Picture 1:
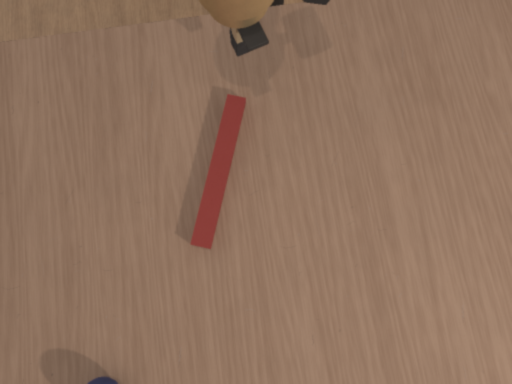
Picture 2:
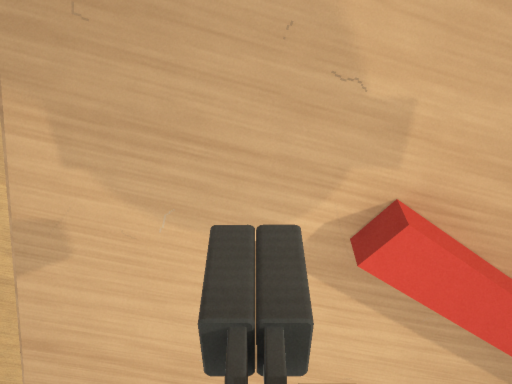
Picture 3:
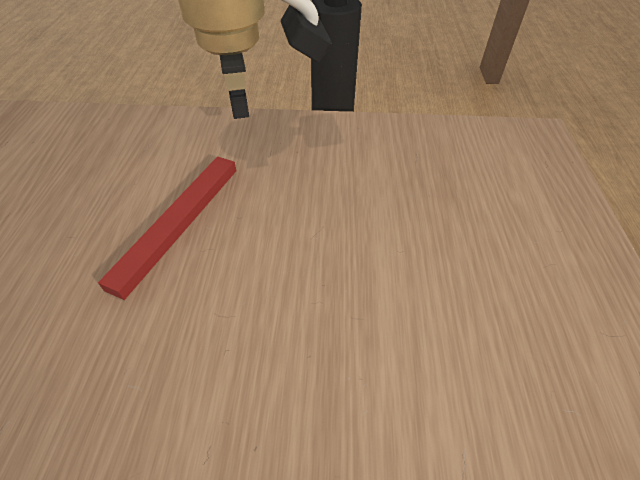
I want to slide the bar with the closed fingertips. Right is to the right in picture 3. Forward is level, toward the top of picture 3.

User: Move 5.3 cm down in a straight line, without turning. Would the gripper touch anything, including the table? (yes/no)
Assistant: yes
